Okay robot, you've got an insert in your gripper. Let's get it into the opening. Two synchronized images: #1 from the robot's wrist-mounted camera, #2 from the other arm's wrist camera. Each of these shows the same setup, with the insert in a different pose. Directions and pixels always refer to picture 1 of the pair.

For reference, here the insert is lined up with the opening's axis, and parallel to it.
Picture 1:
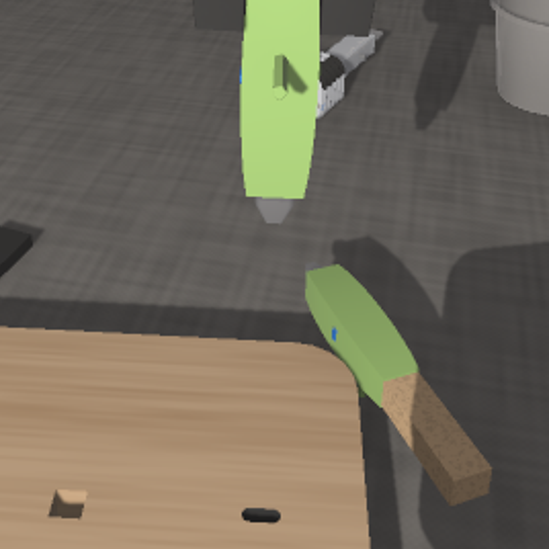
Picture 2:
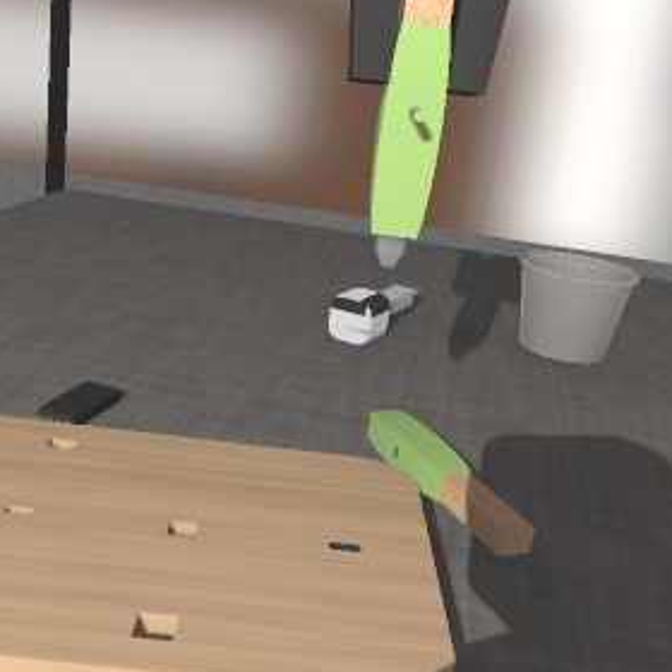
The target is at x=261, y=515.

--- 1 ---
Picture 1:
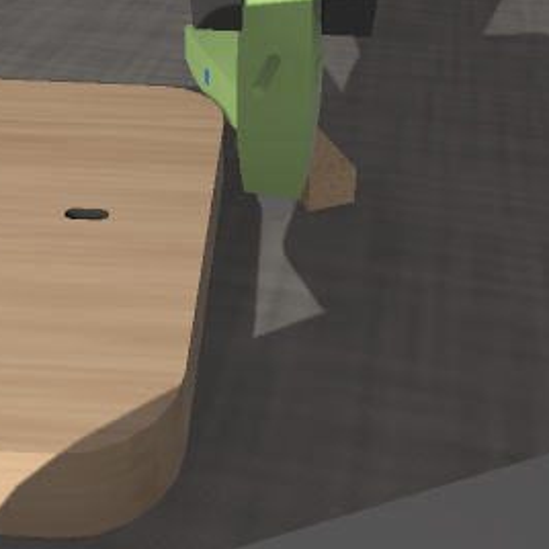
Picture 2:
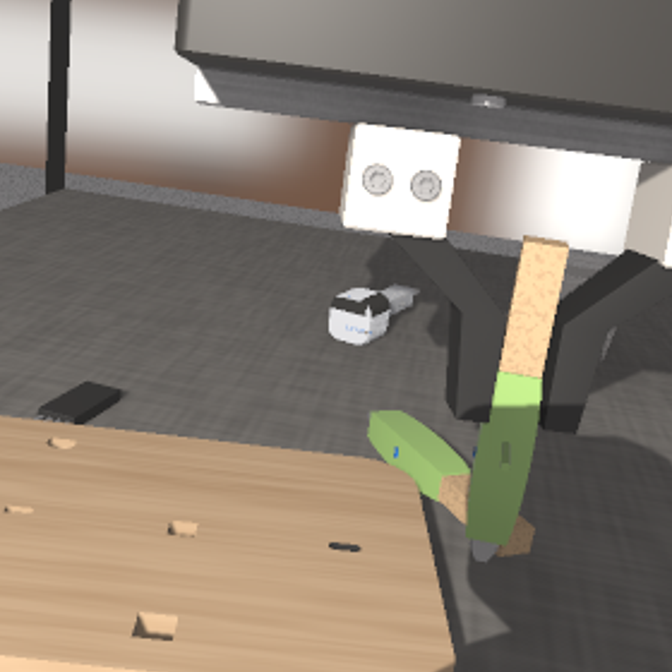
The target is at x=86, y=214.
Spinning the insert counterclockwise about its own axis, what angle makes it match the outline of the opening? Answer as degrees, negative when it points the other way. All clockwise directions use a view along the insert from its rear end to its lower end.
11

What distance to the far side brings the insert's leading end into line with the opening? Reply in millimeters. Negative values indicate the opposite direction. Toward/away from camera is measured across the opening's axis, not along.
3

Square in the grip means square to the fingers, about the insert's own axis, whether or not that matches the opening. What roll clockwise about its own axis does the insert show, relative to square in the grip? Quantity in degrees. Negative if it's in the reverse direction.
11
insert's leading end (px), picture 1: x=275, y=219
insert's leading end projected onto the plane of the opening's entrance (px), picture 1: x=275, y=220

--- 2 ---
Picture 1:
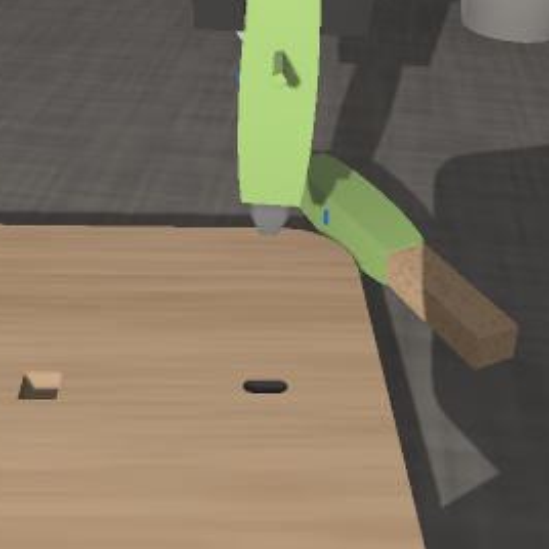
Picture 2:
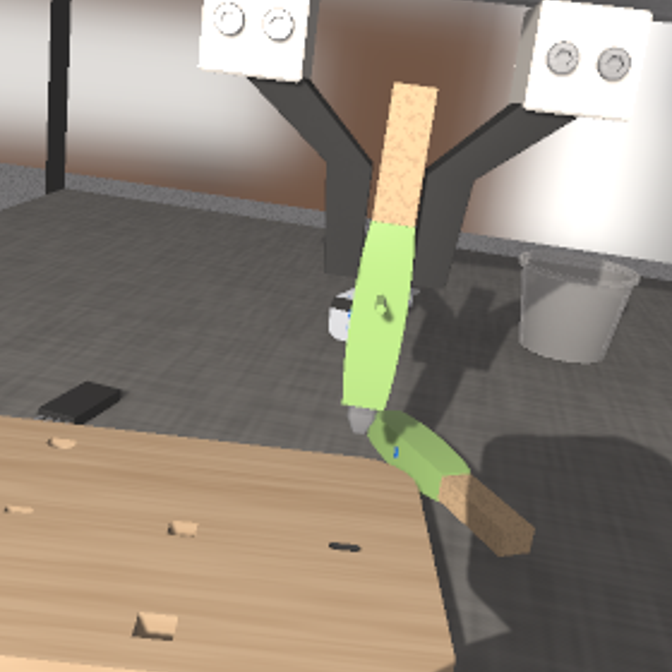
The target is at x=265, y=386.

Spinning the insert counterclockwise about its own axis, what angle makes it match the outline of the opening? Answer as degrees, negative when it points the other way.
5

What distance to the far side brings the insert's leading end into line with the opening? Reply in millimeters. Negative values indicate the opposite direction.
-3

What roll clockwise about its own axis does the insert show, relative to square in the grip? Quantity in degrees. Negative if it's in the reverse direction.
0
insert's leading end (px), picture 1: x=268, y=234
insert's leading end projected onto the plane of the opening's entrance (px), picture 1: x=261, y=371
